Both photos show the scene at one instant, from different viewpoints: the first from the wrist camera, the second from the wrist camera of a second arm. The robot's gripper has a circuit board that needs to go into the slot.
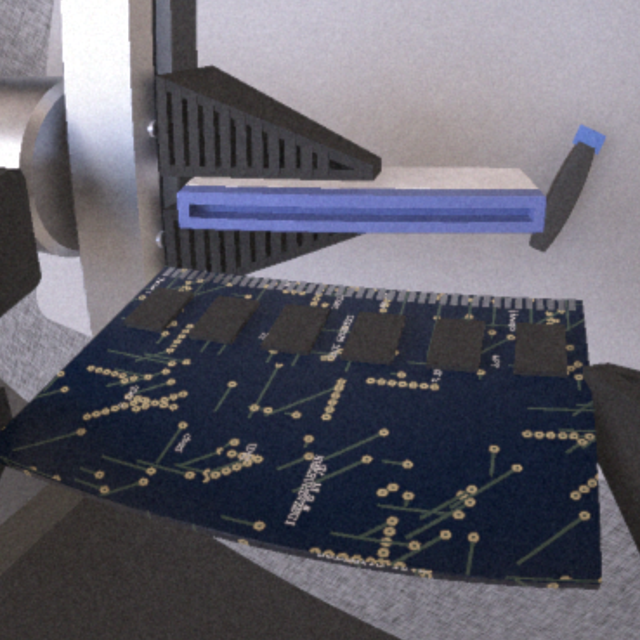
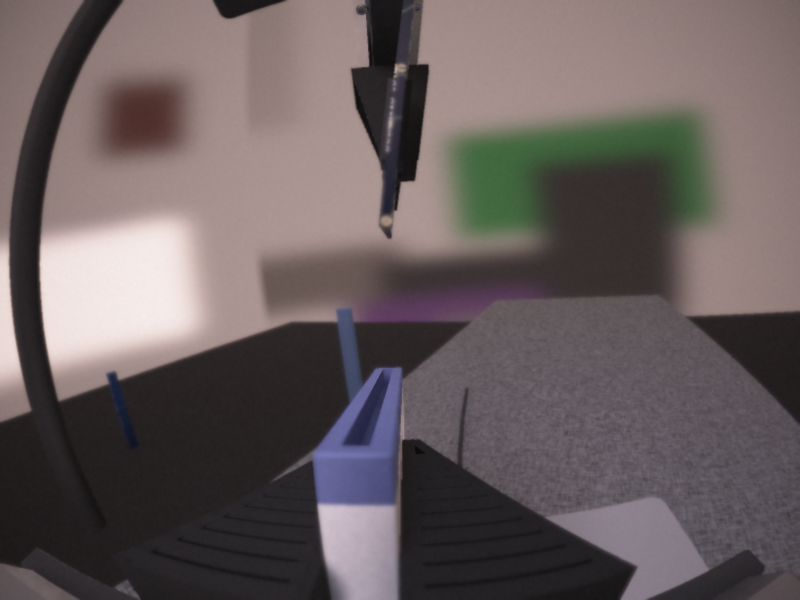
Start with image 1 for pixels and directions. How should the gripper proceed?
Swing the circuit board's rear end 12° to the right and 8° toward the viewer, pivoting on its leading end. Turn it 2° clockwise, as seen from its rear end. Shift the circuit board 3.4 mm toward the viewer. Then push it straight in.
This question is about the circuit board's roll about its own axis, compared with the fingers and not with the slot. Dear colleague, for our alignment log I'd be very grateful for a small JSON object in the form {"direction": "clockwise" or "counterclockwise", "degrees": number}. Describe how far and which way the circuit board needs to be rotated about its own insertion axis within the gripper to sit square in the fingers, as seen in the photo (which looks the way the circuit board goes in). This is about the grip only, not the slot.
{"direction": "clockwise", "degrees": 2}
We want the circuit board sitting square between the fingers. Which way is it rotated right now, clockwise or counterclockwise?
Right now it's rotated counterclockwise, by 2°.
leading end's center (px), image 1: [358, 289]
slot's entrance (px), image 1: [361, 214]
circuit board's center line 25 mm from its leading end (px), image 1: [321, 368]
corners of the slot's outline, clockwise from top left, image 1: [189, 204], [534, 208], [533, 222], [190, 217]
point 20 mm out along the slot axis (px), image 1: [359, 242]
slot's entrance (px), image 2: [379, 388]
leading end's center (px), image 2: [388, 235]
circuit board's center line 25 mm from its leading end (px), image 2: [397, 138]
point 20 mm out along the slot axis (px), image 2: [376, 306]
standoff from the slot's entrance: 37.4 mm
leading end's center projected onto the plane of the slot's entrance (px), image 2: [393, 388]
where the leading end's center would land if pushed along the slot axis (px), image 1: [361, 227]
